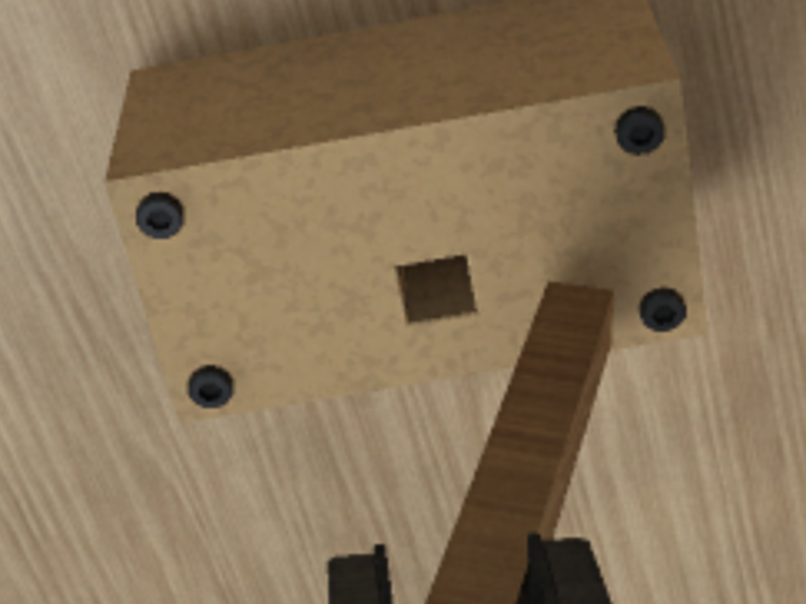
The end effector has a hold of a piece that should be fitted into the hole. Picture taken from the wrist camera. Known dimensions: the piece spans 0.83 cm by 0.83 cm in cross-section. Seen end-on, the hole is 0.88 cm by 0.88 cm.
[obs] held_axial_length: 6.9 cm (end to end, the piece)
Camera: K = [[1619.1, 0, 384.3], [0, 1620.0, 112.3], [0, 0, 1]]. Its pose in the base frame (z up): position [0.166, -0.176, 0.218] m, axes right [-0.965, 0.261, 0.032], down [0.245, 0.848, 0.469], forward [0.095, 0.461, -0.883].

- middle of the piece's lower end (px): (579, 313)
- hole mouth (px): (437, 290)
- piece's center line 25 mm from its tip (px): (537, 436)
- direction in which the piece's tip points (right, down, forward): [0.29, -0.44, 0.85]
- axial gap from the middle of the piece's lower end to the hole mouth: 1.5 mm
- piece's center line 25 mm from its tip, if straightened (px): (610, 443)
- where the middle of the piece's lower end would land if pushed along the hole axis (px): (578, 306)
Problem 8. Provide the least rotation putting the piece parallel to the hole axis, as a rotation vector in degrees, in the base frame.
[-5, -18, 0]
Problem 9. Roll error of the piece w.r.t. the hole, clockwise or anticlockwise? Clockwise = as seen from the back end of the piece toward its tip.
clockwise
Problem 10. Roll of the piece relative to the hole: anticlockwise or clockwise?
clockwise
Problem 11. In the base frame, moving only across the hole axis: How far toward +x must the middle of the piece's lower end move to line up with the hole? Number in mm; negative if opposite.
16.4
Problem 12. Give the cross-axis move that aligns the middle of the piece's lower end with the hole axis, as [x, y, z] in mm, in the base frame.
[16.4, -7.3, 0.0]
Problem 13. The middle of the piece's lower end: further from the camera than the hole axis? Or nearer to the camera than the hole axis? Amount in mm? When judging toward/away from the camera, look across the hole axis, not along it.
further, 5.9 mm
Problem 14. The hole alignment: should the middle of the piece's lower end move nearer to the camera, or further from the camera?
nearer
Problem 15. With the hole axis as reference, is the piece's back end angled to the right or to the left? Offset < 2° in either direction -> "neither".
left
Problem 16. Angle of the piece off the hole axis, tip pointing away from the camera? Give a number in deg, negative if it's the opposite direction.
4
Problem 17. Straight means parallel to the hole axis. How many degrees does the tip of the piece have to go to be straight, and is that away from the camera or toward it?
4°, toward the camera
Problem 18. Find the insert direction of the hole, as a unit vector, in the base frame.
[0.00, 0.00, -1.00]
